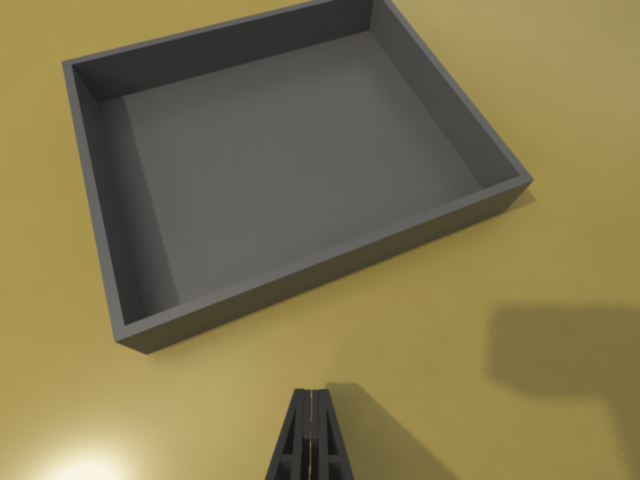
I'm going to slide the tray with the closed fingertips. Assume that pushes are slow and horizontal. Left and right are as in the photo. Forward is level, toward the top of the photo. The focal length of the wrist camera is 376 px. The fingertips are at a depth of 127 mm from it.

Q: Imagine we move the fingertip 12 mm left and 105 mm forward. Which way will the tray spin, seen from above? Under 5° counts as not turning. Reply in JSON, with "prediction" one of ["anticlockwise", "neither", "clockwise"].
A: {"prediction": "neither"}
